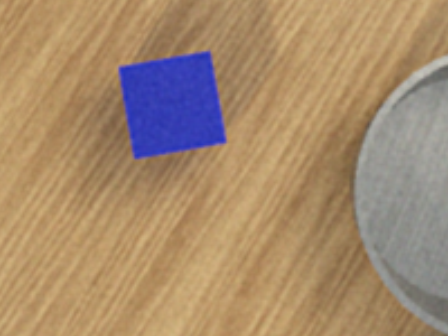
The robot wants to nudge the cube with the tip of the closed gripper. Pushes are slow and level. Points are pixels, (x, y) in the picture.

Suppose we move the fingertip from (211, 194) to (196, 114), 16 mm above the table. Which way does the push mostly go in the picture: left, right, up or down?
up

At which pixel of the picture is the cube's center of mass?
(171, 106)

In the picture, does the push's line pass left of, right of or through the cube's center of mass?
Right of it

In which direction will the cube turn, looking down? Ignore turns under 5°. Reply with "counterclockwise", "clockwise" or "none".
counterclockwise
